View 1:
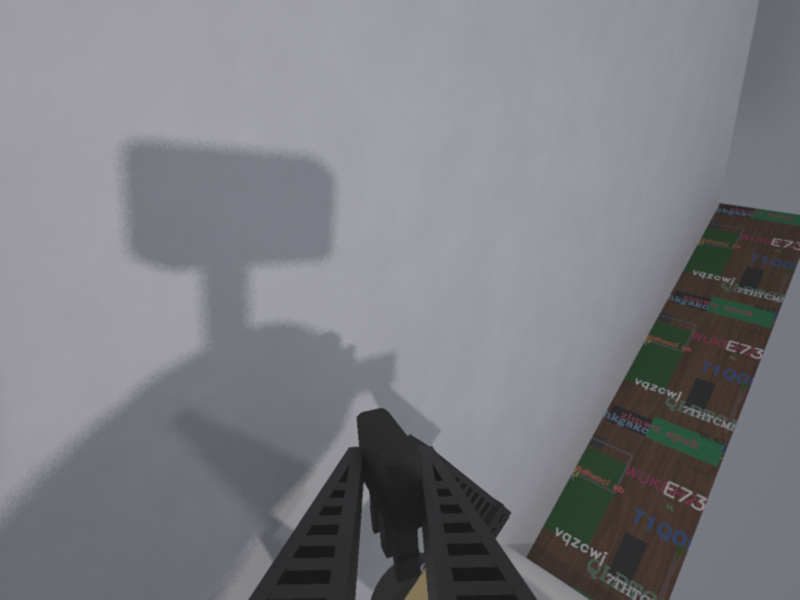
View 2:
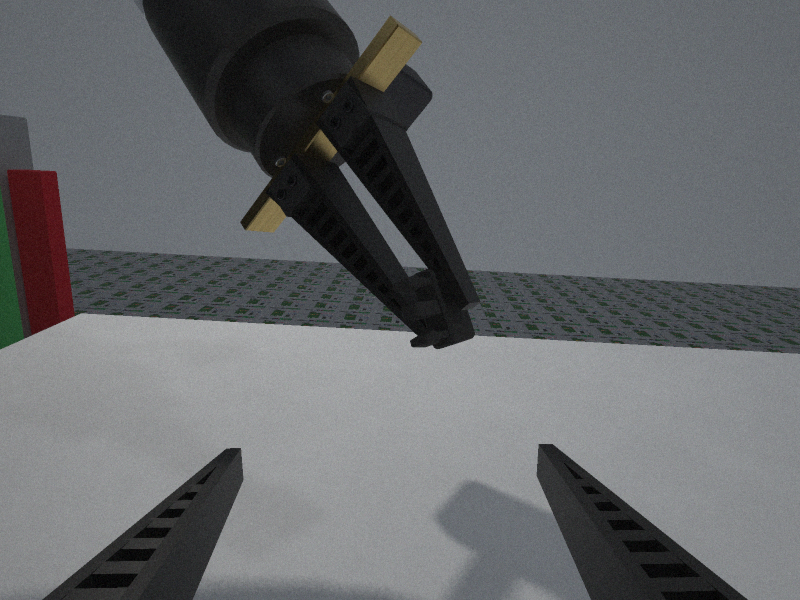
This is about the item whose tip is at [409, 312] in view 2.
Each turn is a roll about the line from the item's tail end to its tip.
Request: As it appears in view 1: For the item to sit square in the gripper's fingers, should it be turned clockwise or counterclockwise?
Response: clockwise
